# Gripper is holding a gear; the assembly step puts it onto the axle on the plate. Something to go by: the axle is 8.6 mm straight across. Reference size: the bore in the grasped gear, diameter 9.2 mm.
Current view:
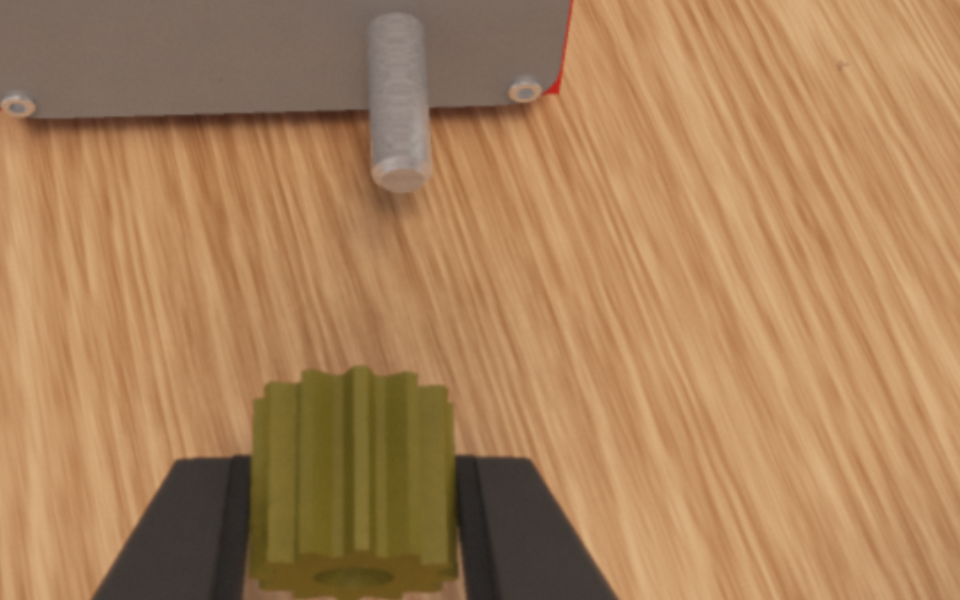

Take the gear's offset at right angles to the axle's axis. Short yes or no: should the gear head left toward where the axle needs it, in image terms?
No
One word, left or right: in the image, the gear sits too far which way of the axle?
left
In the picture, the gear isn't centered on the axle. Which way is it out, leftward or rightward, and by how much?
Leftward, 7.5 mm
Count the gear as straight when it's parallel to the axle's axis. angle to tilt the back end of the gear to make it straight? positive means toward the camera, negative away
+5°
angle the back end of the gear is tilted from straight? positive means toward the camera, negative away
-5°
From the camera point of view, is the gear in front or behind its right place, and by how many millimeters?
In front, 15.8 mm
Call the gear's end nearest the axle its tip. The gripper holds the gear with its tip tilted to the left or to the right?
The tip is tilted to the right.
